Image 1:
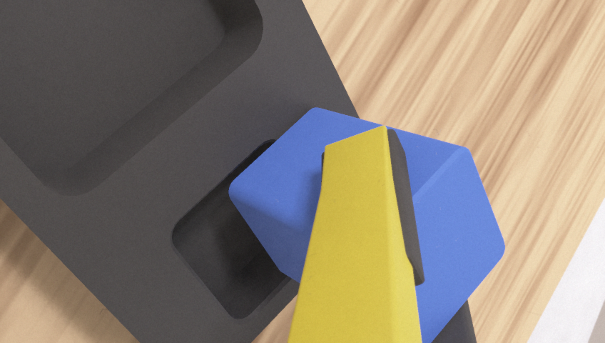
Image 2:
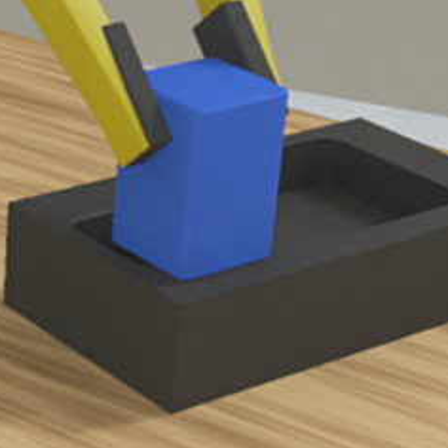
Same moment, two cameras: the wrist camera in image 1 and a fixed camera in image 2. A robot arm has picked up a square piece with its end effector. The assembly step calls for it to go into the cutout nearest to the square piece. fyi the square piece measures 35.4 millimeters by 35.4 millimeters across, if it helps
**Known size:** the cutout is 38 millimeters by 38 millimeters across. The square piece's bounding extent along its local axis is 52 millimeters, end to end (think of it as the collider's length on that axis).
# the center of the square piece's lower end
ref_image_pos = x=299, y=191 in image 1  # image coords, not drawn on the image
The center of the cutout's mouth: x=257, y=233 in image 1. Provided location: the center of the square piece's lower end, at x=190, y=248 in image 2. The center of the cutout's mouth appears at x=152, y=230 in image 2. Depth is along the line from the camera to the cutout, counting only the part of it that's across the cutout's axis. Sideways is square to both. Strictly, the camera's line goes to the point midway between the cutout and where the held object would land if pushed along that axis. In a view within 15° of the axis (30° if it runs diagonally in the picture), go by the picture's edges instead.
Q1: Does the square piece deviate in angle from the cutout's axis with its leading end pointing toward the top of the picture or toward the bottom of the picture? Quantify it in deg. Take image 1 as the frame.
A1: 0 degrees
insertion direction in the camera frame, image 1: [-0.60, -0.24, 0.76]
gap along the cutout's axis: 0.2 mm
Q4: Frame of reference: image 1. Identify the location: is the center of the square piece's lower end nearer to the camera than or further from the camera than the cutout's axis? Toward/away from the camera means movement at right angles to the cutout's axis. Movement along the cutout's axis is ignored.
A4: further
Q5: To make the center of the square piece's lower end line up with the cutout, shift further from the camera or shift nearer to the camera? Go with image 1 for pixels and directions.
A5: nearer
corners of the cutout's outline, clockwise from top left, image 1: x=166, y=235, x=275, y=135, x=332, y=232, x=240, y=327
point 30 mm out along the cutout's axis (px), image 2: x=160, y=137
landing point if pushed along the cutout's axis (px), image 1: x=299, y=190
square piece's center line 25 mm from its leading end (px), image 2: x=197, y=170
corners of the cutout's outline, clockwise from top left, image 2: x=65, y=221, x=161, y=197, x=241, y=239, x=143, y=266
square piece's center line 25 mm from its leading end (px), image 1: x=359, y=217
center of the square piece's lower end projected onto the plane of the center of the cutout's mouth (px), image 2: x=189, y=249
